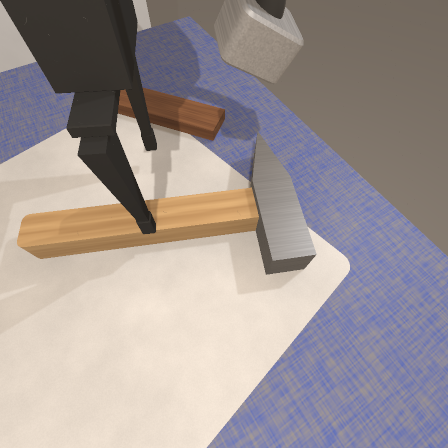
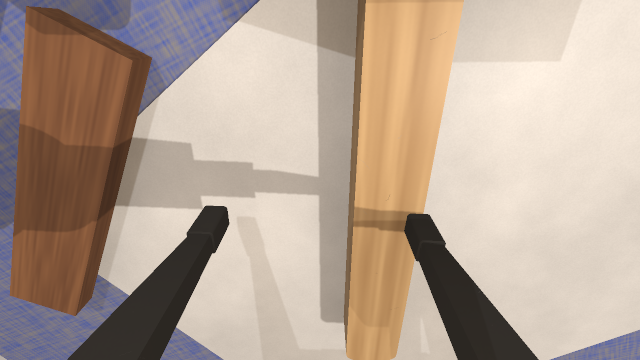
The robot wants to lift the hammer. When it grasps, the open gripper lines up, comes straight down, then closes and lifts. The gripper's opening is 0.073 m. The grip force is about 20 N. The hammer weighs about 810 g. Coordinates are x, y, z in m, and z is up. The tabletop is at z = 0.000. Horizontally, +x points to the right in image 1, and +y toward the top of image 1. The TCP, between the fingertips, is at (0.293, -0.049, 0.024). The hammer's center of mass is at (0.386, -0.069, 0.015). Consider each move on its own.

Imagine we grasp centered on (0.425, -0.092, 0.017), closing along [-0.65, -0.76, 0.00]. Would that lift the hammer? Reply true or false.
false

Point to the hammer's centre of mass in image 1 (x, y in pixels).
(262, 210)

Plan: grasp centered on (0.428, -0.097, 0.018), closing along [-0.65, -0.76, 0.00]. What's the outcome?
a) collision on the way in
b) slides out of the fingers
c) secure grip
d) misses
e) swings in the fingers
b

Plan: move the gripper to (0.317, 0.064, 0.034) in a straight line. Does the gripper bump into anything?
No

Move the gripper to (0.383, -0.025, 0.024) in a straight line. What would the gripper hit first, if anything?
The hammer
